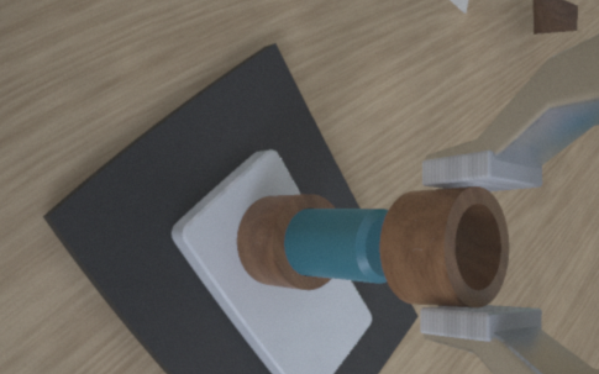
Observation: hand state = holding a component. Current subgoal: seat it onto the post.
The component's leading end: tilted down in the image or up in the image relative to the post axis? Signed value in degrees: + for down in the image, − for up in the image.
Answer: 2.5

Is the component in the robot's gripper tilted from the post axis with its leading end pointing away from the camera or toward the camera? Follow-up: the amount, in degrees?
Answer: 0.5 degrees toward
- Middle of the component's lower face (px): (416, 247)
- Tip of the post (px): (386, 246)
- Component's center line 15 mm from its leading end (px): (462, 247)
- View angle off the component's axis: 51.9 degrees
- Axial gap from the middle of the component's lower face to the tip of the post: 10.9 mm
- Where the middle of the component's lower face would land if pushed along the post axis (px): (387, 246)
